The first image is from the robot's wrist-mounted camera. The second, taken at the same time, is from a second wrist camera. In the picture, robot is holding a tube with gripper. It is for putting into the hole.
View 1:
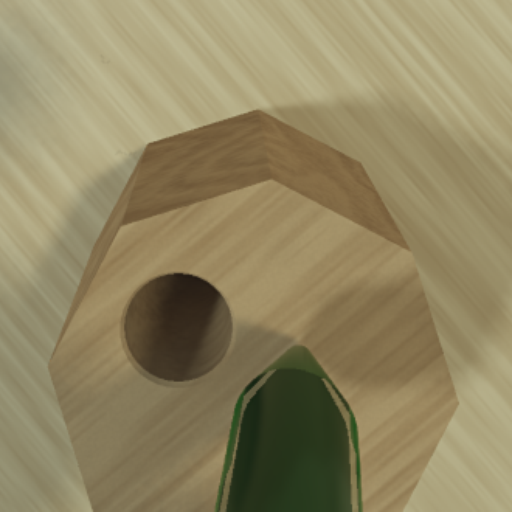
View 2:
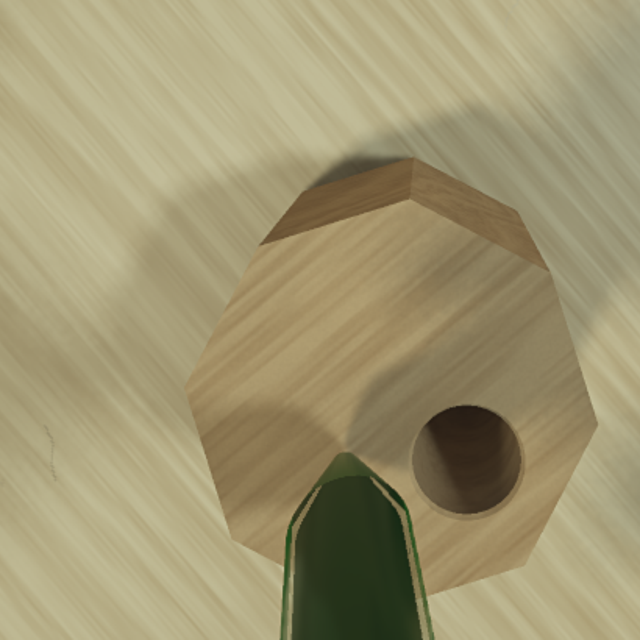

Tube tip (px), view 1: [299, 358]
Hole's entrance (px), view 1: [178, 329]
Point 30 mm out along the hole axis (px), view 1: [167, 437]
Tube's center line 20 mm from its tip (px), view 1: [294, 429]
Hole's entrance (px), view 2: [466, 462]
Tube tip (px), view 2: [344, 464]
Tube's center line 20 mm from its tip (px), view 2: [349, 536]
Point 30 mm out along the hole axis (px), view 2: [477, 571]
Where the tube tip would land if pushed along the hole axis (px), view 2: [347, 449]
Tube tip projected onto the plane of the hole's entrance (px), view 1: [296, 342]
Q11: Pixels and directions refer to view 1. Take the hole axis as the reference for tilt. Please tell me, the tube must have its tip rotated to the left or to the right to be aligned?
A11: To the left.
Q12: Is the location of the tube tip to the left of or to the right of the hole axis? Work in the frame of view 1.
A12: Right
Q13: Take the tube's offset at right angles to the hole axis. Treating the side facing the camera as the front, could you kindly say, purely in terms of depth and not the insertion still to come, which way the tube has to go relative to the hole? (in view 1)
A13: Toward the front
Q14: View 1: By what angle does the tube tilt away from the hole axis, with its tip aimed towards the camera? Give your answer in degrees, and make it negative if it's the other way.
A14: -1
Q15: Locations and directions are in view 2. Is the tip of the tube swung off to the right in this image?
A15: No.
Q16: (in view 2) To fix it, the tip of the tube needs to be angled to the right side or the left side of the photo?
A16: It needs to be angled to the right side.
